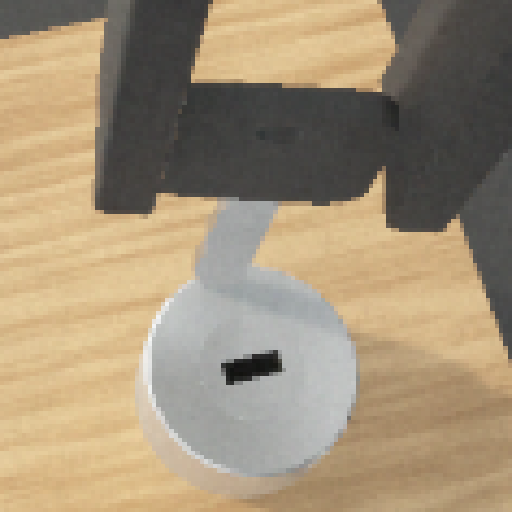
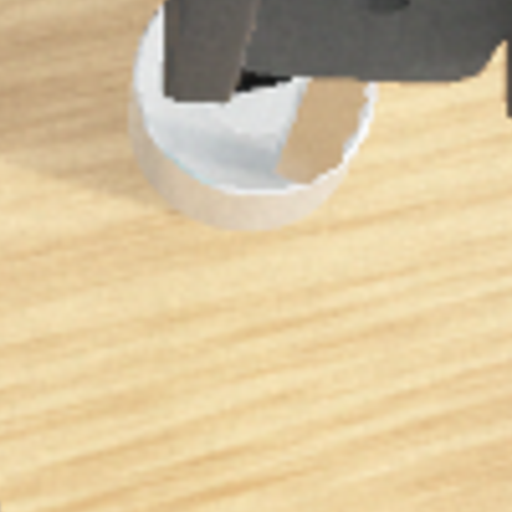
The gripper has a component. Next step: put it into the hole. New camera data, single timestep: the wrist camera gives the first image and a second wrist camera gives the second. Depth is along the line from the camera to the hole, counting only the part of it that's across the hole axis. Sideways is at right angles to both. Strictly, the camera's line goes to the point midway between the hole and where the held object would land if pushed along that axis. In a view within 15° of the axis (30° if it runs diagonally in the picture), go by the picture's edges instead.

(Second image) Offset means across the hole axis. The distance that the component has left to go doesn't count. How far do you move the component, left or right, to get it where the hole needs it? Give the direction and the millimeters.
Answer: 7.4 mm left
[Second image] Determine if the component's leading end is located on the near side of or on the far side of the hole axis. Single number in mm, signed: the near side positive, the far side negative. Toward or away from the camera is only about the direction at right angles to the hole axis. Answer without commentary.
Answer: 7.9
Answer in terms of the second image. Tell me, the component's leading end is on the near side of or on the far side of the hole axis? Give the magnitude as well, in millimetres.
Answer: 7.9 mm to the near side
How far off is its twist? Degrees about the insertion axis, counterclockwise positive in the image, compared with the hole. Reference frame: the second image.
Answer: -17
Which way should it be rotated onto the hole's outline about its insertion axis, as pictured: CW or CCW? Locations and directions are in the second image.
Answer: CCW
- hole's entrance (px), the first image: [252, 367]
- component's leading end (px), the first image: [212, 280]
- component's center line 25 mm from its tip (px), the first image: [244, 205]
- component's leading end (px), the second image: [301, 174]
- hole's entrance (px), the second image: [255, 77]
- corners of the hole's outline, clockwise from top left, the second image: [219, 72], [284, 58], [291, 82], [226, 96]
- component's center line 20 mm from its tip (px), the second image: [331, 104]
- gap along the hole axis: 0.1 mm
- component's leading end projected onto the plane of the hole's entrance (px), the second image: [301, 174]
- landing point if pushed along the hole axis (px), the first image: [211, 280]
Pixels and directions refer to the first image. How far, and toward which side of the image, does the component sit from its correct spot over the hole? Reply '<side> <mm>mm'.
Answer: left 8.4mm
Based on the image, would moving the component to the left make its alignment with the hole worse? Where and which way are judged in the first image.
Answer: Yes
